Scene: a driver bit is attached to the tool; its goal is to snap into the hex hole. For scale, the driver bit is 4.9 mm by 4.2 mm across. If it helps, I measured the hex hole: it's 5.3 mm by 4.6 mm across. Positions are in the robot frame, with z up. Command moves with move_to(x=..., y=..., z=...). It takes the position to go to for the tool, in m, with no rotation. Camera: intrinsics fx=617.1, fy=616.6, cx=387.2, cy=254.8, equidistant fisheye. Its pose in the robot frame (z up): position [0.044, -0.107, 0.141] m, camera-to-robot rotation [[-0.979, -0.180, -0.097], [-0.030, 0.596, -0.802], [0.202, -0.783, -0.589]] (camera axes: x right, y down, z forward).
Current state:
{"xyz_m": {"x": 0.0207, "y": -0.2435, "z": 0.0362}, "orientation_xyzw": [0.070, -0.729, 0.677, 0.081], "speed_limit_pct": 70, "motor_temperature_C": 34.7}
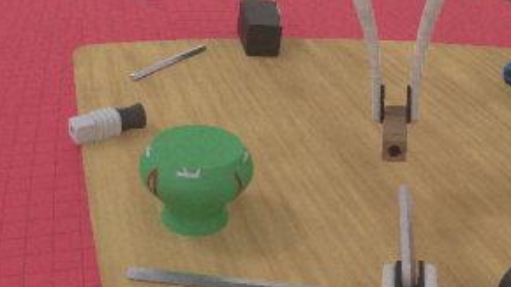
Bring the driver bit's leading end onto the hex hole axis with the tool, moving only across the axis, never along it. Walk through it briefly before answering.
Now at {"x": 0.0207, "y": -0.2435, "z": 0.0362}
Move by {"x": 0.0046, "y": -0.0002, "z": 0.0047}
x: 0.0207 + 0.0046 = 0.0253
y: -0.2435 - 0.0002 = -0.2437
z: 0.0362 + 0.0047 = 0.0409
Final answer: move_to(x=0.0253, y=-0.2437, z=0.0409)
